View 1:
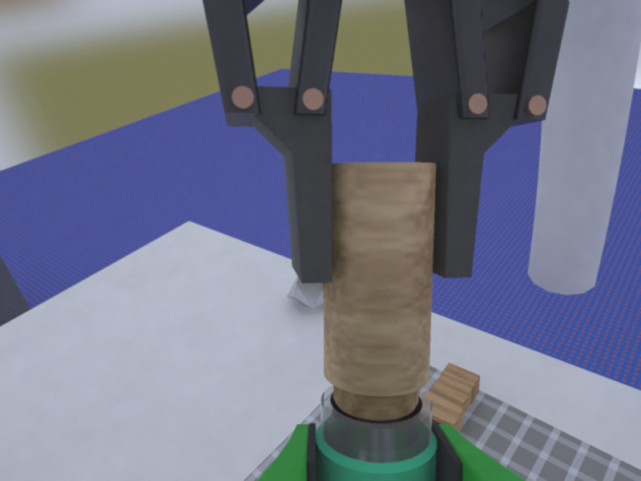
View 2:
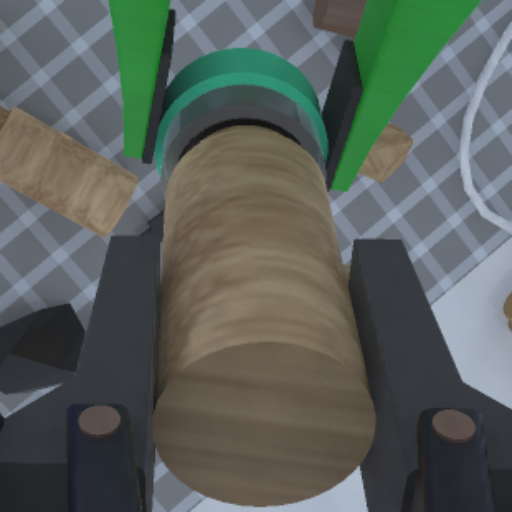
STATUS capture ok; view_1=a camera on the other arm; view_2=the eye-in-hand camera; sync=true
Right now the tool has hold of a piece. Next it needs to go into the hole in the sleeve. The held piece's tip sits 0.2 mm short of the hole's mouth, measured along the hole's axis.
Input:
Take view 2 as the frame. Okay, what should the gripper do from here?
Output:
It's lined up and straight, so slide it straight in.
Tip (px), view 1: [375, 400]
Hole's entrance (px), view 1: [375, 400]
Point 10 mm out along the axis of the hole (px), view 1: [376, 365]
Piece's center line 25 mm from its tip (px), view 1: [376, 310]
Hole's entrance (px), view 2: [243, 179]
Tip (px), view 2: [244, 178]
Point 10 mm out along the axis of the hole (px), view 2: [245, 208]
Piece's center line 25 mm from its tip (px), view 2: [250, 256]
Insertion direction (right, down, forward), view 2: [0.00, -0.52, 0.86]
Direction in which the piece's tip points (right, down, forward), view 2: [0.00, -0.52, 0.86]
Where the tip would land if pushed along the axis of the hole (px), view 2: [244, 178]
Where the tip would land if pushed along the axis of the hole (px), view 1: [375, 400]
